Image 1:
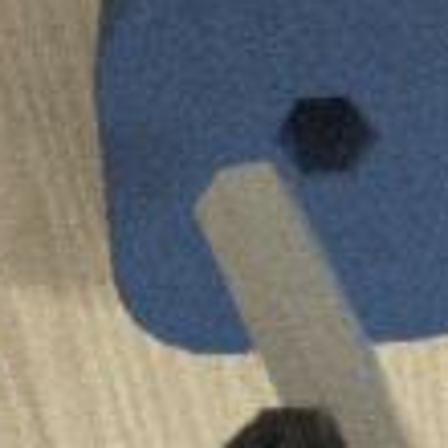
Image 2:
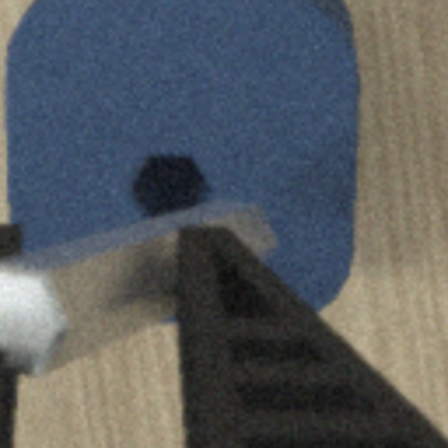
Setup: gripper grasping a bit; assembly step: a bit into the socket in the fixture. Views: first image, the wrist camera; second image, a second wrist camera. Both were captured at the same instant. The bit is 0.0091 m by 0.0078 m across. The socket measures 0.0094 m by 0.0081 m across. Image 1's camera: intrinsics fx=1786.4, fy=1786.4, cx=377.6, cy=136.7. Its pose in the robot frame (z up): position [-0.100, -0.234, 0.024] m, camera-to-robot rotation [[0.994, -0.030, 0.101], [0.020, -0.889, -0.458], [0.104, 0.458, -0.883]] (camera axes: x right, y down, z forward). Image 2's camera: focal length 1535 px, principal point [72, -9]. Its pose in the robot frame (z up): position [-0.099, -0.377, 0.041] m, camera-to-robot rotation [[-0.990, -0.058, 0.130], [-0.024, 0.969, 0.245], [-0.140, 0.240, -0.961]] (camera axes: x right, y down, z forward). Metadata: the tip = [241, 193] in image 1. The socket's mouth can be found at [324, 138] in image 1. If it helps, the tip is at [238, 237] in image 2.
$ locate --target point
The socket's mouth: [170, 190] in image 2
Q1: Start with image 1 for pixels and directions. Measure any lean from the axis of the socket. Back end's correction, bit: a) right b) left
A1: b

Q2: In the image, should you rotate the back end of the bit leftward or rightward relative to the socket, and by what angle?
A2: Leftward, 14°

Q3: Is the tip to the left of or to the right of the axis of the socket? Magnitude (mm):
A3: Left, 8.1 mm

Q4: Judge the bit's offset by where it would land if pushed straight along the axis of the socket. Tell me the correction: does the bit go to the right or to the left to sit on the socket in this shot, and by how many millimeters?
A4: To the right, 8.1 millimeters

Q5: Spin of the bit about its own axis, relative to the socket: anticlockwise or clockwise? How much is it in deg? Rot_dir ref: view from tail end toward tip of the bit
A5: Clockwise, 1°

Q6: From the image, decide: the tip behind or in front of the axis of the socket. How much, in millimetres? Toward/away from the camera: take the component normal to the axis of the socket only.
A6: In front, 1.3 mm

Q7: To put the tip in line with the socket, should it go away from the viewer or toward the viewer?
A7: Away

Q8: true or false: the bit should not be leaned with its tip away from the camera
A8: false
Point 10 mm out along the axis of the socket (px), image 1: [332, 189]
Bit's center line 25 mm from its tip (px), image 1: [340, 403]
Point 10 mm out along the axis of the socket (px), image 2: [163, 224]
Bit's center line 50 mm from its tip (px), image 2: [48, 307]
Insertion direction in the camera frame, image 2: [0.14, -0.24, 0.96]
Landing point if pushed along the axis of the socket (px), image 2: [242, 200]
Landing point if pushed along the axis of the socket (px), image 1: [236, 136]

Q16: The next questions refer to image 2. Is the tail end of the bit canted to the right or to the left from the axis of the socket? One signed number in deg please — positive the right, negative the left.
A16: -17

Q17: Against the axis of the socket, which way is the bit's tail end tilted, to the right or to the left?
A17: Left
